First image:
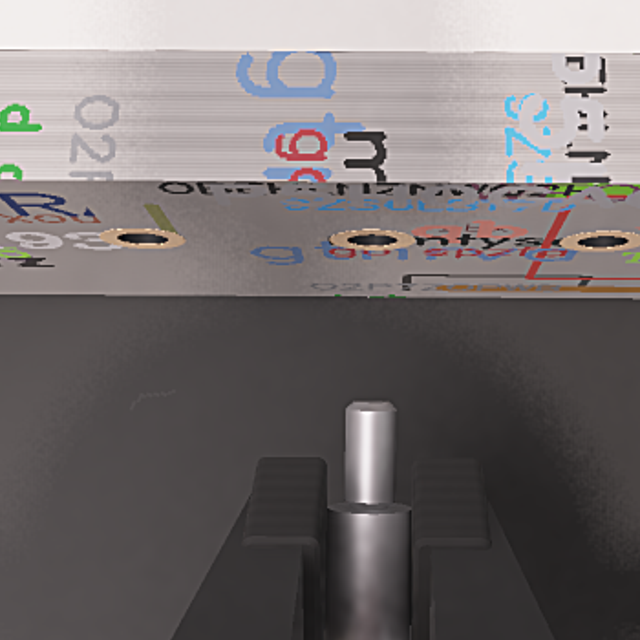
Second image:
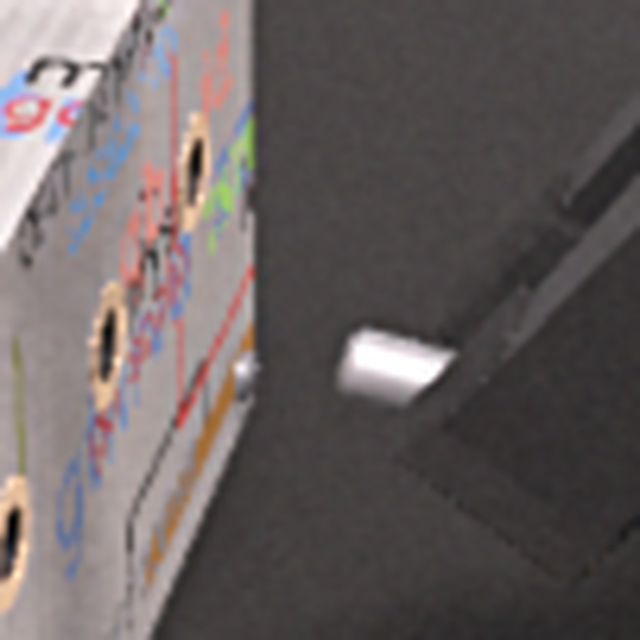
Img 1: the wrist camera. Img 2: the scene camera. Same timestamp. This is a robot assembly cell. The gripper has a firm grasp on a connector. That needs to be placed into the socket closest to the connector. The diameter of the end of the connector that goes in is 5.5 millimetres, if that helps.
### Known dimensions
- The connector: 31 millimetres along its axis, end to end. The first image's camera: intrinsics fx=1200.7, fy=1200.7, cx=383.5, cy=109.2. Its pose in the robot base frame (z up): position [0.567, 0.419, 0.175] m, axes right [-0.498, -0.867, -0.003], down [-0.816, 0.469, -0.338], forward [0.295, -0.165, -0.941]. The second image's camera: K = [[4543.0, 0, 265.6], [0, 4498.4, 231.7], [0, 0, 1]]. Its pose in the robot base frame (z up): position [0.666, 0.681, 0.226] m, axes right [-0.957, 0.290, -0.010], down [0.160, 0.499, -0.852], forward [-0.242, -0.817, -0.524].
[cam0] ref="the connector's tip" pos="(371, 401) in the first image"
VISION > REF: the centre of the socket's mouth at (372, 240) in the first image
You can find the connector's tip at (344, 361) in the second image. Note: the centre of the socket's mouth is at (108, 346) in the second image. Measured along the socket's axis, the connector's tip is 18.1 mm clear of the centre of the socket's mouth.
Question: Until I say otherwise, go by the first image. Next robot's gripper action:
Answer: Swing the connector's back end 10 degrees to the near side, pivoting on its tip. Move the connector 0.1 cm to the far side. Then guide it straight in.
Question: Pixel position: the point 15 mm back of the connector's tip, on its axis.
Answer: (369, 546)
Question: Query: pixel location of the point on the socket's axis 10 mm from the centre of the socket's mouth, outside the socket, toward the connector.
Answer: (371, 327)
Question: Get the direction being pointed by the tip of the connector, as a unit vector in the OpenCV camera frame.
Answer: [0.02, -0.98, 0.17]
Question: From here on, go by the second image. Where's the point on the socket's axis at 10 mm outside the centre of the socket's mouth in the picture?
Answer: (237, 362)
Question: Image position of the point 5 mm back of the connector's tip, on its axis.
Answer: (409, 379)
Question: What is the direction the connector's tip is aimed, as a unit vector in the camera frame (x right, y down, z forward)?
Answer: [-0.96, -0.26, 0.12]
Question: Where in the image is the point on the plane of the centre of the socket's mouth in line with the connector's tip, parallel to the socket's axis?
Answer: (108, 333)
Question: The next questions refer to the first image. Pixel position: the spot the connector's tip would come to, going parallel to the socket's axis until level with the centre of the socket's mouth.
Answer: (373, 237)
